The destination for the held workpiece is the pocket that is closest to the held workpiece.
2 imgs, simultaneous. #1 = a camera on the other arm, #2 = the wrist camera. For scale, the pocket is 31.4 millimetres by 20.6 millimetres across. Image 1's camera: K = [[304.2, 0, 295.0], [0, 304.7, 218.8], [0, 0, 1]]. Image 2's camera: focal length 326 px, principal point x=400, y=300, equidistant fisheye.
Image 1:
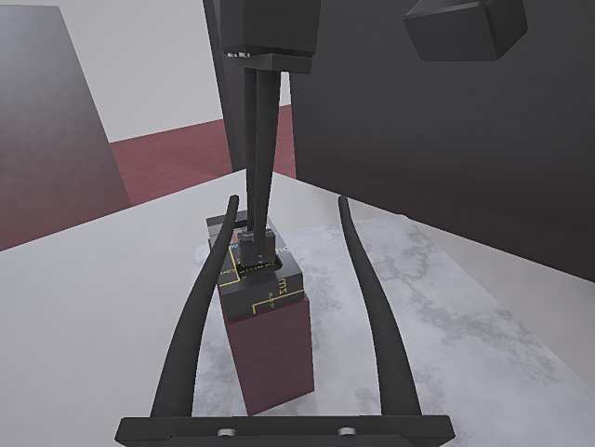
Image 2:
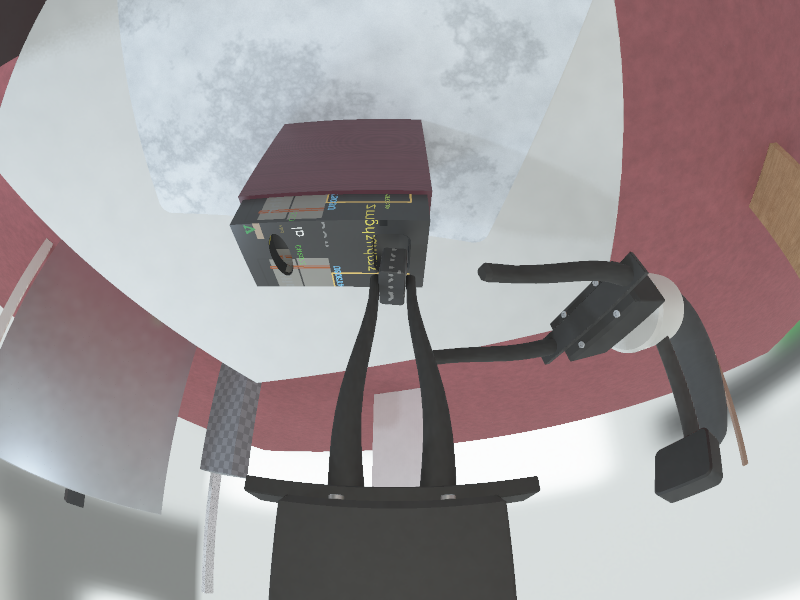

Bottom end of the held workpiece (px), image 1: x=257, y=259
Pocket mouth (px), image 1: x=258, y=265
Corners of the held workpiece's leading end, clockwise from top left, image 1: x=239, y=258, x=271, y=253, x=275, y=261, x=242, y=267
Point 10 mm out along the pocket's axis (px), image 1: x=256, y=254
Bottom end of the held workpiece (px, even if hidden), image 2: x=395, y=264
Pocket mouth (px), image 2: x=390, y=255
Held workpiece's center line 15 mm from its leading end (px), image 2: x=392, y=282
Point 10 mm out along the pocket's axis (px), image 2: x=390, y=268
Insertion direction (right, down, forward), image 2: [-0.01, -0.80, 0.60]
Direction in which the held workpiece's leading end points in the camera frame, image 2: [0.08, -0.73, 0.68]
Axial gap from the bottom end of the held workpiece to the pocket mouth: 6.9 mm
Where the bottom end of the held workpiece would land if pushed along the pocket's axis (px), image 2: x=395, y=255
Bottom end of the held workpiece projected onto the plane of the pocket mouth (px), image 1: x=258, y=267

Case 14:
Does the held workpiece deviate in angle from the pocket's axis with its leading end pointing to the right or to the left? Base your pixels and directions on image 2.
Right

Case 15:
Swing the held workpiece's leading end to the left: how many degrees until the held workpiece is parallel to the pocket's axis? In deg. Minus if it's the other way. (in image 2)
5

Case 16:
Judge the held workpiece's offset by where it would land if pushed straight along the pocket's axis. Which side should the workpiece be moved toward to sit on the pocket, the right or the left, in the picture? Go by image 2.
left

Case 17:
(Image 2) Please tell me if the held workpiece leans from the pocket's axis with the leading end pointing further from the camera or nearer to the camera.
Further

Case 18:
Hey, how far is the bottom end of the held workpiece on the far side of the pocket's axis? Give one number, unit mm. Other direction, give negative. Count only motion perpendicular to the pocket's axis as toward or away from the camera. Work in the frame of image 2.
0.5

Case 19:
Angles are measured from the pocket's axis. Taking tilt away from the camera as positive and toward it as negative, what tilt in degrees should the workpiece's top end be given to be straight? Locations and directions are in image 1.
-6°

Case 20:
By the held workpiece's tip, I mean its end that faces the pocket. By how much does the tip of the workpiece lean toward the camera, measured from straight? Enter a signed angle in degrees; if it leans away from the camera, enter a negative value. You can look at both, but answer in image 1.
6°

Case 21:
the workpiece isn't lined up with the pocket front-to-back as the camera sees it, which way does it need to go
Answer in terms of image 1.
back, away from the camera

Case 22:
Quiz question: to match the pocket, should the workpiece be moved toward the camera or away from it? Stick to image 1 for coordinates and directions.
Away from it

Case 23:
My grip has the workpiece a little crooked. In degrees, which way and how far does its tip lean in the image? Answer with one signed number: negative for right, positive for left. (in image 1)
5°

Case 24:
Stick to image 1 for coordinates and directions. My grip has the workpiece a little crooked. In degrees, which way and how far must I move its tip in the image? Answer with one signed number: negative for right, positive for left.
-5°
